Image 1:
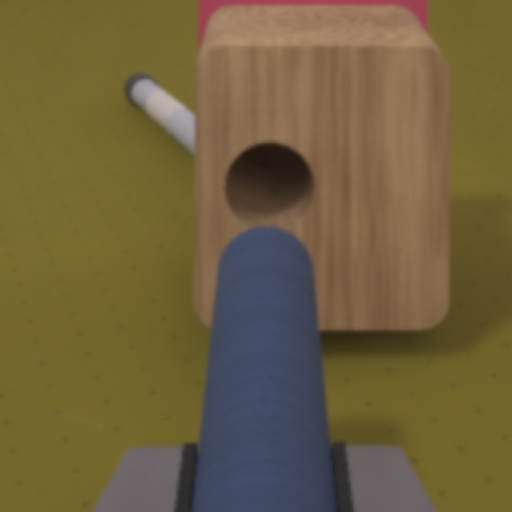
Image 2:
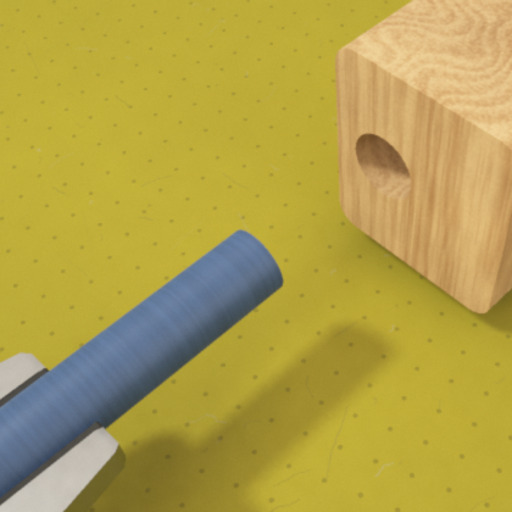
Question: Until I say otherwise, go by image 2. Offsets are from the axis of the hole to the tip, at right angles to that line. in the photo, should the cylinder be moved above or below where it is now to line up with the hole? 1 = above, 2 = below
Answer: 2
